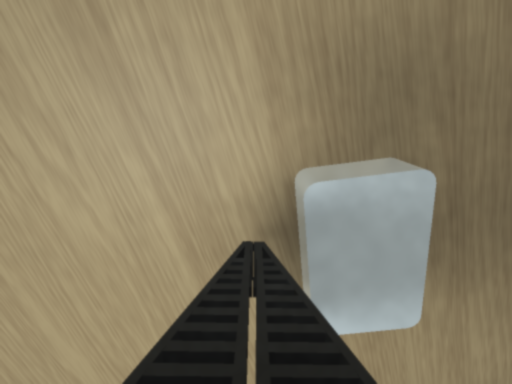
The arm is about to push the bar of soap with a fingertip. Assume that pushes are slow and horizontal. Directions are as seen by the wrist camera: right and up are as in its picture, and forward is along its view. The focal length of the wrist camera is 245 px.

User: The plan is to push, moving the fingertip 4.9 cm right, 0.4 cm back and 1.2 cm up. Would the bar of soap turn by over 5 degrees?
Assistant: Yes
